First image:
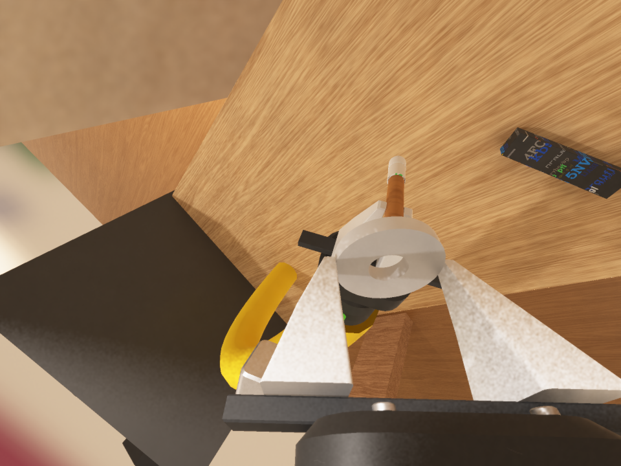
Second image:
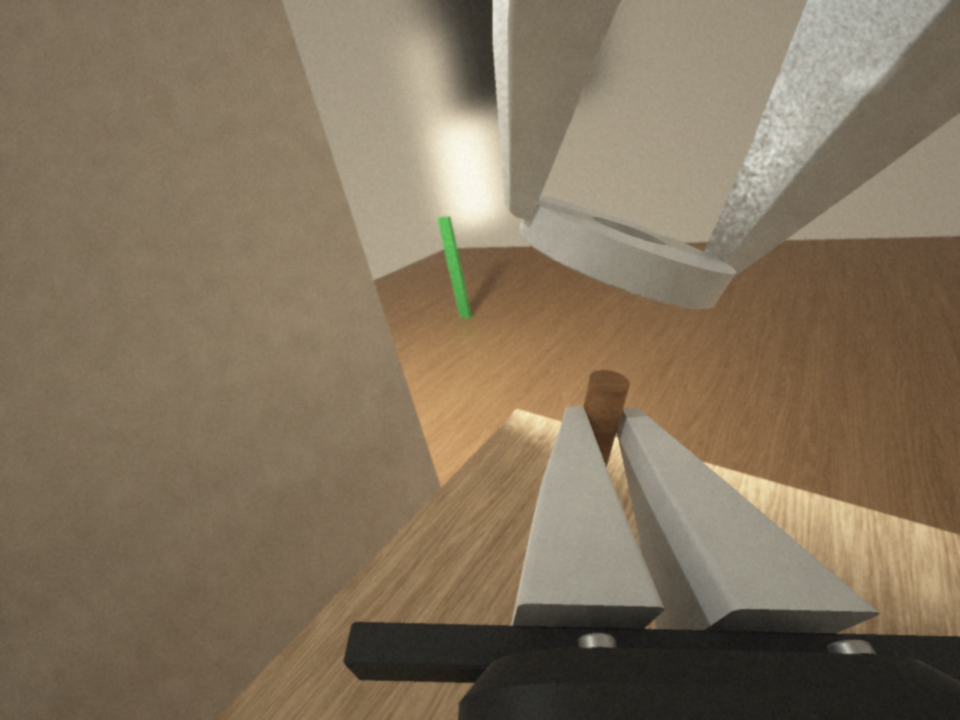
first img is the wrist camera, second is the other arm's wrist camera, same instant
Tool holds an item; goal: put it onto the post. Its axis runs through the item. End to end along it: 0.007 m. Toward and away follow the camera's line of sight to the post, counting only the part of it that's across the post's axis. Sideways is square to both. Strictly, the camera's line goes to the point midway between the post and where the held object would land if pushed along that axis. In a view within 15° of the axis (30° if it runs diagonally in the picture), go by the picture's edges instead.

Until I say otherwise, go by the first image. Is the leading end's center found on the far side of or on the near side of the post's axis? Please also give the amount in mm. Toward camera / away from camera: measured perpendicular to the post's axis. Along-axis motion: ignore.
Near side, 5 mm
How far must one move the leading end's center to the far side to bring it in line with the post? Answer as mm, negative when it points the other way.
5
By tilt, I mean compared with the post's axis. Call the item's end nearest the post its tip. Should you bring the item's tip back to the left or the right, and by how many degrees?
The right, 15°
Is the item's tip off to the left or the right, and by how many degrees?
The left, 15°
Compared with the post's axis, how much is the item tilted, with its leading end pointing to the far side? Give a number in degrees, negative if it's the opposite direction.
-3
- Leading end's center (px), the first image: [384, 255]
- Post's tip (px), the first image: [393, 223]
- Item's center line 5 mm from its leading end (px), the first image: [387, 264]
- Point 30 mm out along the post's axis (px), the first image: [390, 264]
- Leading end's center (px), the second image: [613, 262]
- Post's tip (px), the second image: [609, 380]
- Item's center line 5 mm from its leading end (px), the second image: [623, 240]
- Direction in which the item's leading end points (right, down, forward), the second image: [-0.28, 0.82, 0.50]
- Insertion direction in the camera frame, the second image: [-0.02, 0.85, 0.53]
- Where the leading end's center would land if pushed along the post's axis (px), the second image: [590, 371]
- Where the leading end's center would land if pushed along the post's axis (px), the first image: [388, 215]
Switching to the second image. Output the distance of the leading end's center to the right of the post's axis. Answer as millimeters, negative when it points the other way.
-5
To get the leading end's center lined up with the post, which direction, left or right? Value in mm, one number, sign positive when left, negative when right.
-5
